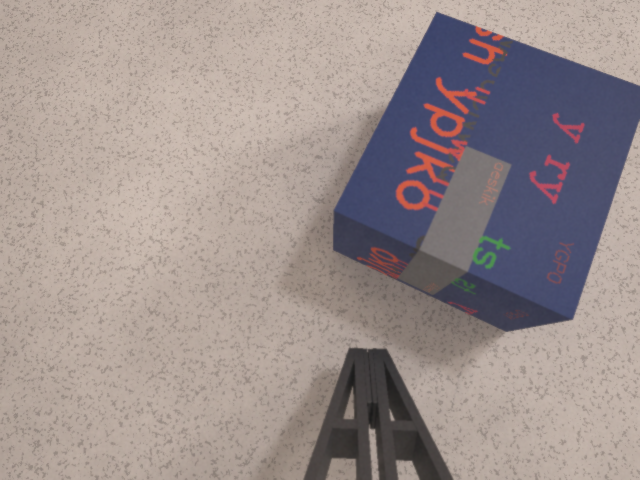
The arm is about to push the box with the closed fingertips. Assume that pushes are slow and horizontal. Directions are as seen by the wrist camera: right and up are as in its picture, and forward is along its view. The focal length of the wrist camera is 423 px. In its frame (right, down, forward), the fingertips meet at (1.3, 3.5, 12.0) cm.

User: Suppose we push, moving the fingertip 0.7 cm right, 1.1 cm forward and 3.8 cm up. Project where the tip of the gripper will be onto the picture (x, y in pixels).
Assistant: (386, 228)

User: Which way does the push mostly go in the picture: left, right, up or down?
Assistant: up

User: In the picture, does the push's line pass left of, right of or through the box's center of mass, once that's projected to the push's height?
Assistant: Left of it

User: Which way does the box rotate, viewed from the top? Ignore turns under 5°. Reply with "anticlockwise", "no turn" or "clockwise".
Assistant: clockwise

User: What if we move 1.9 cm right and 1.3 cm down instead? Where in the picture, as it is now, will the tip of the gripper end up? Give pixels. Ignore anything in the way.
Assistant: (434, 407)

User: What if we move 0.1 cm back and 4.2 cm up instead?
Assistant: (367, 213)
